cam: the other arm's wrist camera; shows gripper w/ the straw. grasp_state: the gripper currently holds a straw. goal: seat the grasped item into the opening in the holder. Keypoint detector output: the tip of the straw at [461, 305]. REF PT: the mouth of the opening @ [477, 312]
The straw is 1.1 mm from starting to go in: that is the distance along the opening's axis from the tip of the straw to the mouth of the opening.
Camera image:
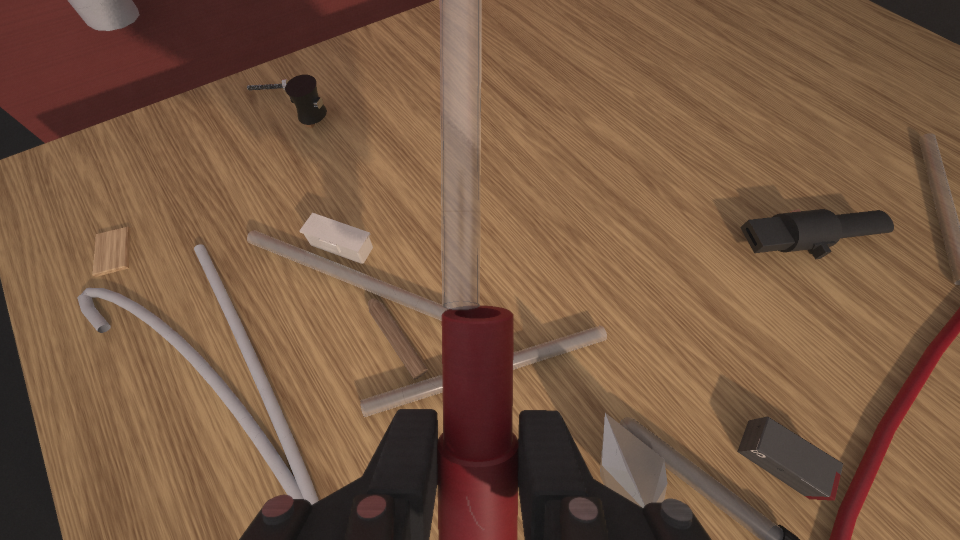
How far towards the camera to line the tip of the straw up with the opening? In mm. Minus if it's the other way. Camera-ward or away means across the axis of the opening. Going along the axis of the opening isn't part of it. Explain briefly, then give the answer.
Leading end at [461, 305], opening at [477, 312]
Gap along the axis ≈ 1.1 mm
Pushed straight in, it lands at [461, 309]
Its miss has a component of 3.2 px away from the camera
Scale that way ≈ 0.99 px/mm
Offset = 3.2 / 0.99 = 3.2 mm
Answer: 3.2

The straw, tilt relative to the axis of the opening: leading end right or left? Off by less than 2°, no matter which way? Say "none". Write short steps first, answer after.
Leading end at [461, 305]
50 mm back along its center line: [460, 83]
If it were straight, that would be at [459, 83]
The difference has a component of 1.3 px right
At about 4.53 px/mm, that's 1.3 / 4.53 = 0.3 mm
Its tail end leans asin(0.3 / 50) = 0° that way
Answer: none
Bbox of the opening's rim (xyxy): [454, 307, 500, 318]
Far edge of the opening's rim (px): [477, 307]
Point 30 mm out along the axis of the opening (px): [477, 179]
